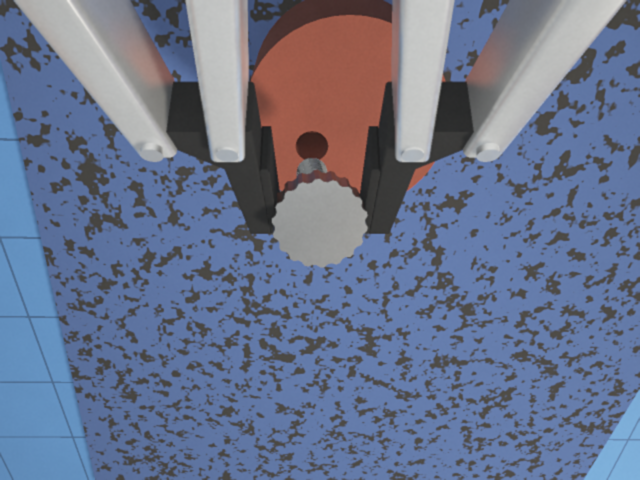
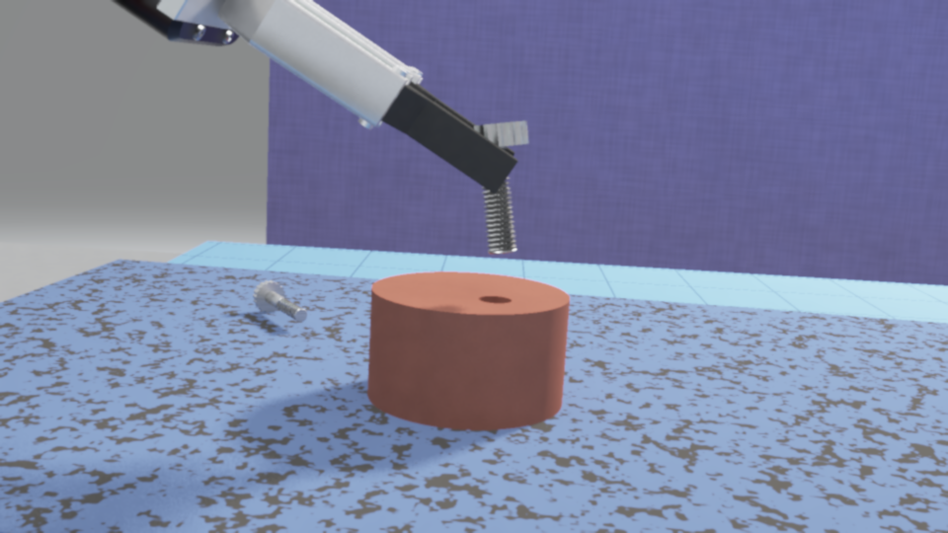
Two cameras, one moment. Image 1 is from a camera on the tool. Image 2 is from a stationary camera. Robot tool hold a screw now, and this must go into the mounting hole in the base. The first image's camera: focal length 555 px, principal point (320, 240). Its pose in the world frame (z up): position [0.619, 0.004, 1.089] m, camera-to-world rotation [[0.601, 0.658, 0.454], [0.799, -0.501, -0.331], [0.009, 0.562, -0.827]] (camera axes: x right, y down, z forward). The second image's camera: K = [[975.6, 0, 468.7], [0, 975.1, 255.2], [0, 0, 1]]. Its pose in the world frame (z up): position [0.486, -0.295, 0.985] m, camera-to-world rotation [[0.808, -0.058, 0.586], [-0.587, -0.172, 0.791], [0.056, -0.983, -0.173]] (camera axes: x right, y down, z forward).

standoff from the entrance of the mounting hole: 16.2 mm
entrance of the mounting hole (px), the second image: (495, 299)
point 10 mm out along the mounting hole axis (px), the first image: (311, 159)
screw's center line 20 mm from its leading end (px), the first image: (315, 194)

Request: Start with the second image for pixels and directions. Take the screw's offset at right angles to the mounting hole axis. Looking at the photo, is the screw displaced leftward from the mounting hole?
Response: No

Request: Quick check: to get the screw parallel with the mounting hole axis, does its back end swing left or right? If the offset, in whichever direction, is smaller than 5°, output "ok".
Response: right

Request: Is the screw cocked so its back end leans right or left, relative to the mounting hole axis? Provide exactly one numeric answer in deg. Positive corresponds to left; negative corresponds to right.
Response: 9
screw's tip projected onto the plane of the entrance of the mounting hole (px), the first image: (311, 150)
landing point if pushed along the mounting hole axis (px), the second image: (499, 299)
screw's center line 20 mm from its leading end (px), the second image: (496, 191)
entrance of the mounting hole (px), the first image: (311, 146)
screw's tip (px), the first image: (311, 172)
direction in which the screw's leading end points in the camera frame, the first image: [-0.06, -0.42, 0.90]
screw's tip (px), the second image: (502, 252)
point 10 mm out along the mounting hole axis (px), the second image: (496, 270)

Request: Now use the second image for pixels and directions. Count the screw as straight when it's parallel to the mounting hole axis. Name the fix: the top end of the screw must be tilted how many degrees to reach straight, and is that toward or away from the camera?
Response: 3 degrees toward the camera

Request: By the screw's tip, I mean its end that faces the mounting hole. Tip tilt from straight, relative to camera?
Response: 3° toward the camera.
